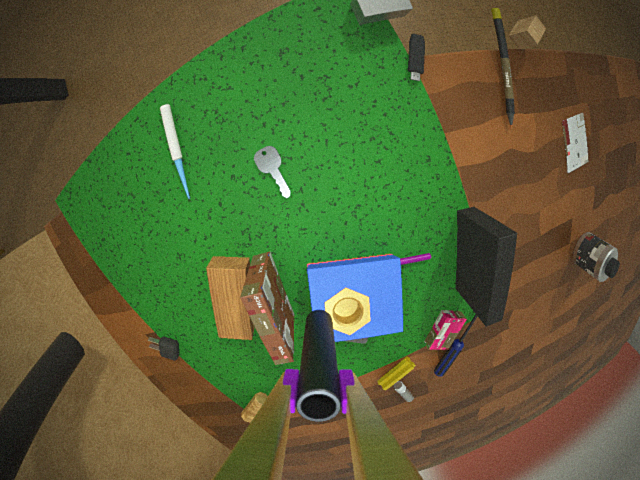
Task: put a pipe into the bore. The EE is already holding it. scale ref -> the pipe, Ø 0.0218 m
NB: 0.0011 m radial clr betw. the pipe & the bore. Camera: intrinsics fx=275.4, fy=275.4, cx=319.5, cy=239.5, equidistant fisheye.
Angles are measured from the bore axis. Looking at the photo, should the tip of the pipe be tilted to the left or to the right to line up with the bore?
To the left.

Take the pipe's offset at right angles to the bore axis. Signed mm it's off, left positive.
25.6 mm

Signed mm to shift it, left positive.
-25.6 mm

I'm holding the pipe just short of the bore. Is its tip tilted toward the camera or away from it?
Toward the camera.

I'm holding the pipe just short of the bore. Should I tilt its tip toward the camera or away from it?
Away from the camera.
